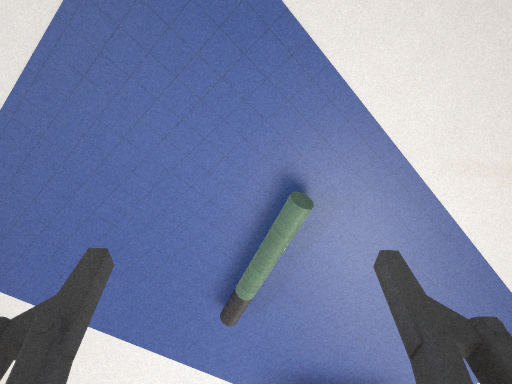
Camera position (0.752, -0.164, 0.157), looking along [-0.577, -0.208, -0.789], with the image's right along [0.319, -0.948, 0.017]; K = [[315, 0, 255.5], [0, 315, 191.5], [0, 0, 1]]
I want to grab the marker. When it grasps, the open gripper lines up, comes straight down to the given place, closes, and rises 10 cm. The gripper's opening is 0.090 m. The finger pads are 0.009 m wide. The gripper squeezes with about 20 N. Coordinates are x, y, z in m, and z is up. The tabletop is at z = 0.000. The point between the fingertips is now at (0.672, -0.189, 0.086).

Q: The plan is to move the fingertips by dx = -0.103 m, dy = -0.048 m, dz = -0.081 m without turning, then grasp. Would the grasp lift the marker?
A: No

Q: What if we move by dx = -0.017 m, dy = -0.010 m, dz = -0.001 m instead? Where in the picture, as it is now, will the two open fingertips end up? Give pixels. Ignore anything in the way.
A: (136, 290) and (373, 291)

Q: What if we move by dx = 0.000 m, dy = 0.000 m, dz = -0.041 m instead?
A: (143, 185) and (347, 187)

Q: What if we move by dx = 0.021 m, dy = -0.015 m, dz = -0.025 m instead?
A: (180, 176) and (419, 179)

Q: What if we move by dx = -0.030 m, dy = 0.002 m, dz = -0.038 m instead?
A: (130, 235) and (314, 236)
